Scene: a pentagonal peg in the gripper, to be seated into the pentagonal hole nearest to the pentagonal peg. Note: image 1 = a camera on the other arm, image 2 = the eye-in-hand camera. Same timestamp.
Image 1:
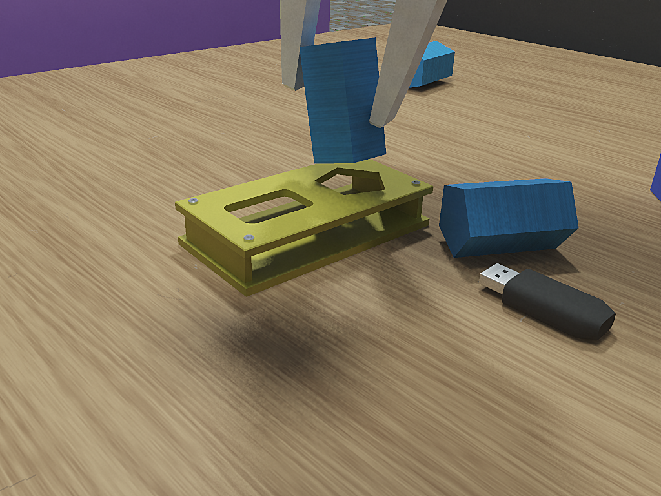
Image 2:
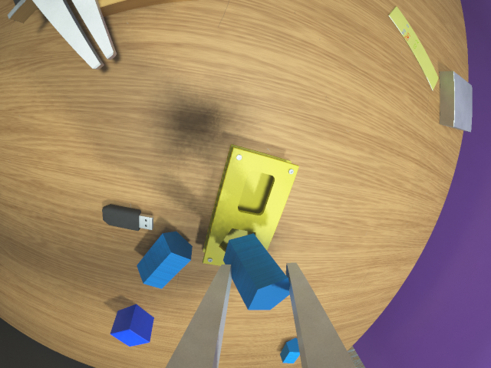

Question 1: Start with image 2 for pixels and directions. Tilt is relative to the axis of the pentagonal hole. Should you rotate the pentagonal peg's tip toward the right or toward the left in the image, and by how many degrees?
Toward the right, 12°
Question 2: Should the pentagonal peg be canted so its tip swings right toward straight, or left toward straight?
Right
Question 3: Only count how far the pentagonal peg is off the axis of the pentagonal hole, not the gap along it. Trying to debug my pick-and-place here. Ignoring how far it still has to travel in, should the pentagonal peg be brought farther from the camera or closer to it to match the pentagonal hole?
Farther
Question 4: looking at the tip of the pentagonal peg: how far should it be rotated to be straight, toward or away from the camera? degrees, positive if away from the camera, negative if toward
+7°
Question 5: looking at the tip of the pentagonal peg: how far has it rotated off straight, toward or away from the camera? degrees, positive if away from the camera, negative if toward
-7°
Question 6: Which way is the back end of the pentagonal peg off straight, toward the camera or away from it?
Away from the camera, by 7°.
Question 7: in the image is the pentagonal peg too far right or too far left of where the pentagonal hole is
too far right
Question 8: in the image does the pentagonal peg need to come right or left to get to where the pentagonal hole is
left
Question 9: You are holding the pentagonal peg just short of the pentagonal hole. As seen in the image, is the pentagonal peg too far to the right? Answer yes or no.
Yes
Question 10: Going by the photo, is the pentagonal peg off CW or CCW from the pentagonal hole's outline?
It's off 19° CCW.
